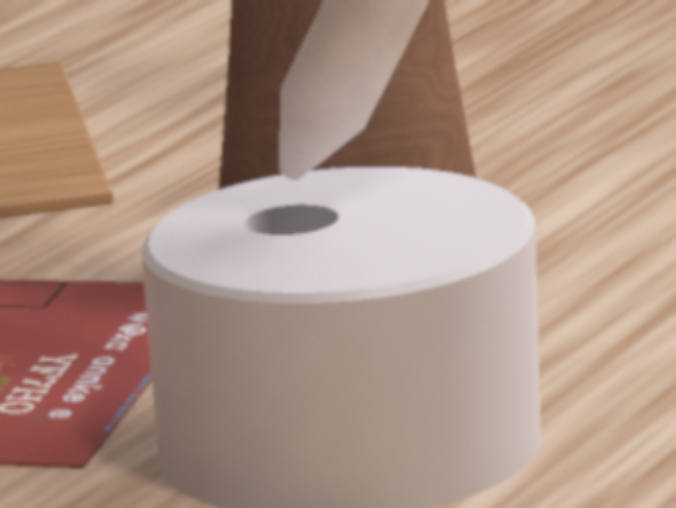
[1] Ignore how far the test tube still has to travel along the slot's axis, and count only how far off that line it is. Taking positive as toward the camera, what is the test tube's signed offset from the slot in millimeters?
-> -1.6 mm
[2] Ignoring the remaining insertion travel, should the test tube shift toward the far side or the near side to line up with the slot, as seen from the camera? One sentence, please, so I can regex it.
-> It should shift toward the near side.
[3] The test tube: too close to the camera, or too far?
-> Too far
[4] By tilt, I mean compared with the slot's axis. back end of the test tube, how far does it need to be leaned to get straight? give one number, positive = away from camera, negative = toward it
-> +13°
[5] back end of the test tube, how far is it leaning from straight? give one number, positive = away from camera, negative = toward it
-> -13°
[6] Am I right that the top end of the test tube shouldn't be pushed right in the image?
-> Yes
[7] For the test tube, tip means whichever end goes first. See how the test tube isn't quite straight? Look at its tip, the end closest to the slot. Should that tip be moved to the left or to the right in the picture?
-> Right
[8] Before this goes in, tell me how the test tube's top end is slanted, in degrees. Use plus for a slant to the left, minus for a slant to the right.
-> -27°
